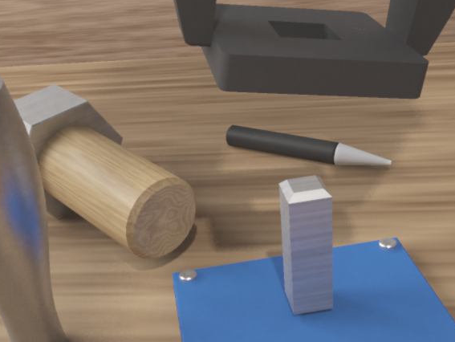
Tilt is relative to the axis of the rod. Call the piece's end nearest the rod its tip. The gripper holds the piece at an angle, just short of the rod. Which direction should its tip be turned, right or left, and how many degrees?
Right, 11 degrees
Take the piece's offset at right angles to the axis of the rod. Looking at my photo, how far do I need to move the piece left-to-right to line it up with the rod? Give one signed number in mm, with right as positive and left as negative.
+1 mm
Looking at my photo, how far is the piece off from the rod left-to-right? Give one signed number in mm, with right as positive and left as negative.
-1 mm
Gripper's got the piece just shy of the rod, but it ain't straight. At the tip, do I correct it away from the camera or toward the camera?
Away
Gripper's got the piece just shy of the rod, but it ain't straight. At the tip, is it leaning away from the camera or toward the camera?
Toward
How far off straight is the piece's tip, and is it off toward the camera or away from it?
2°, toward the camera
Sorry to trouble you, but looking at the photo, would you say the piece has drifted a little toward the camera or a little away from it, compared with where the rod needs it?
away
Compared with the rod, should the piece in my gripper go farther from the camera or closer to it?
It should go closer to the camera.
